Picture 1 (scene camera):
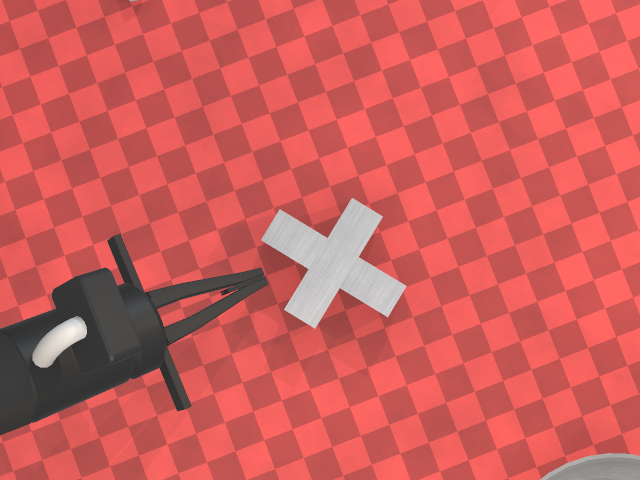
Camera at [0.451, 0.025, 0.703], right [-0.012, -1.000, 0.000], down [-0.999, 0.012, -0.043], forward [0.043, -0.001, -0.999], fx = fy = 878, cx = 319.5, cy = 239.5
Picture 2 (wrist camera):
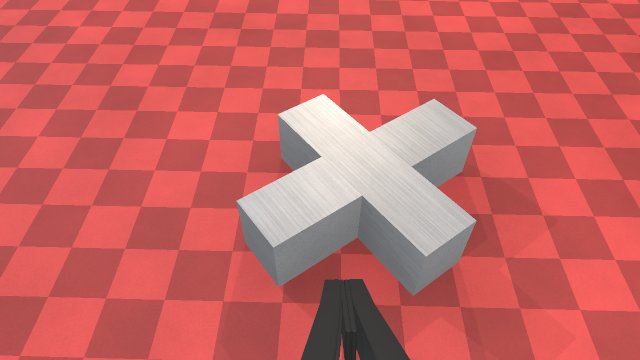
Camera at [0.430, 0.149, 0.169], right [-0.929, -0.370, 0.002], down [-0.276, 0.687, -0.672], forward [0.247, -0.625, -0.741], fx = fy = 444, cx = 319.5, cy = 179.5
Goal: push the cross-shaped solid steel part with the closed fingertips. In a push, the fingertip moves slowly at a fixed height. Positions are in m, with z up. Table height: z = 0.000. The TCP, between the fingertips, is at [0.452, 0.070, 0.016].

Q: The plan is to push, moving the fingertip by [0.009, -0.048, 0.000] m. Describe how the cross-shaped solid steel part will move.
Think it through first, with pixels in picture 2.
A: The push goes from [343, 294] to [361, 197].
In picture 2, it goes mostly up.
The center of mass is at [363, 184].
The push's line passes through the center of mass.
Pushing up, through the center of mass, slides it with almost no turn.
Answer: It slides along with almost no turn.

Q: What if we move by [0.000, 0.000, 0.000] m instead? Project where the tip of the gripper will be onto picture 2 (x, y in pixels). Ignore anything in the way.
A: [343, 294]

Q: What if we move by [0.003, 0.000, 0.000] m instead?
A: [336, 291]
